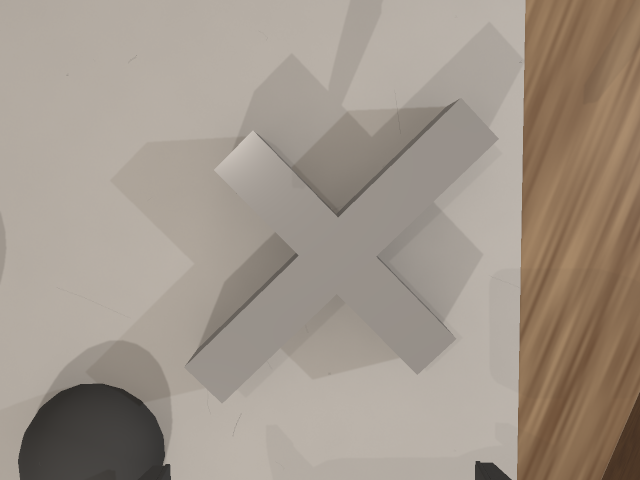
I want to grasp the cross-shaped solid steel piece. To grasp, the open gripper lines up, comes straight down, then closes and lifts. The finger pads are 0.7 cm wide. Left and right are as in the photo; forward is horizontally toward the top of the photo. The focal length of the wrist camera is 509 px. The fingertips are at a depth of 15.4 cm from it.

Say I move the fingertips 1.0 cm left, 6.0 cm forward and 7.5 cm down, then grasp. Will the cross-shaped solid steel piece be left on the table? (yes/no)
no
